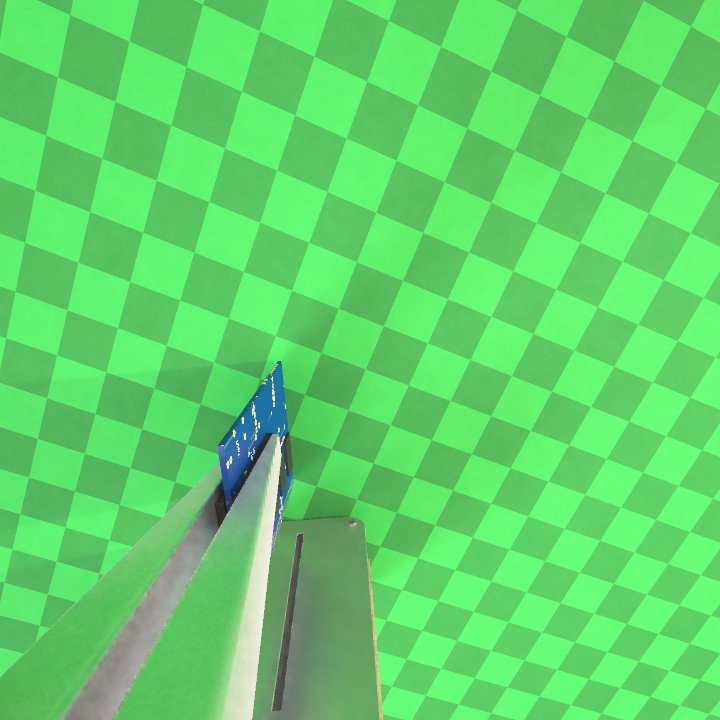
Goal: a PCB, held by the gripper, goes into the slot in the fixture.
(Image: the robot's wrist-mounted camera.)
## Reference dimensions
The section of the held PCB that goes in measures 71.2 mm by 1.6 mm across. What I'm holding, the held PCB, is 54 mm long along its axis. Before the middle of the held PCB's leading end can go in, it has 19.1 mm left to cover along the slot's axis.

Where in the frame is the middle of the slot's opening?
x=291, y=601

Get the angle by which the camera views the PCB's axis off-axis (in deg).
53°

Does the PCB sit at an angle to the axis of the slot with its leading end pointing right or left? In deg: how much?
Left, 1°

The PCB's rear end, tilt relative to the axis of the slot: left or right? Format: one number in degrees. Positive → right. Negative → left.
1

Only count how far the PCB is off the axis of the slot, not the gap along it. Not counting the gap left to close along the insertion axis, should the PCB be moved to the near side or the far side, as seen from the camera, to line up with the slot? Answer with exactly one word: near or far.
near

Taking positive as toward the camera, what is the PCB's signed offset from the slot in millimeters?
-9.5 mm

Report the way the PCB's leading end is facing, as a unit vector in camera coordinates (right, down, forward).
[0.05, 0.96, 0.28]

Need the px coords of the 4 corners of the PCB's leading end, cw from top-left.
x=289, y=485, x=293, y=485, x=251, y=620, x=245, y=621

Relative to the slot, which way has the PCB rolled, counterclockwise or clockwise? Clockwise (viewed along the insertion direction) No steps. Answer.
Clockwise

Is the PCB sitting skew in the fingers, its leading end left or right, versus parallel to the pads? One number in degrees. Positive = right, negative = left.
-1

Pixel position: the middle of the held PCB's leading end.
x=274, y=538

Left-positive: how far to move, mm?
-2.8 mm

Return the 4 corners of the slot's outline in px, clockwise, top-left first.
x=297, y=534, x=303, y=534, x=281, y=706, x=272, y=707

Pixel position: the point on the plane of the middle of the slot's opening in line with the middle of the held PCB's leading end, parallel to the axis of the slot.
x=280, y=583
